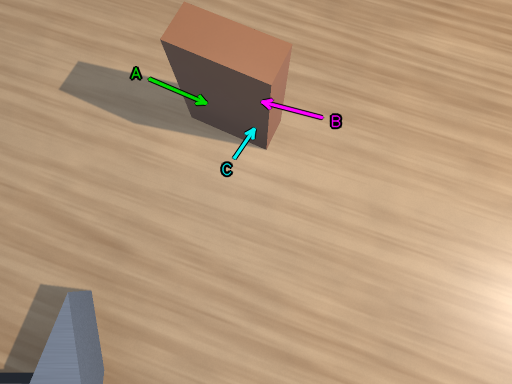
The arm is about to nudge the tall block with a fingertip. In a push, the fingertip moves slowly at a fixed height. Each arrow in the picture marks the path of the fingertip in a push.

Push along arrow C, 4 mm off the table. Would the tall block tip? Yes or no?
No
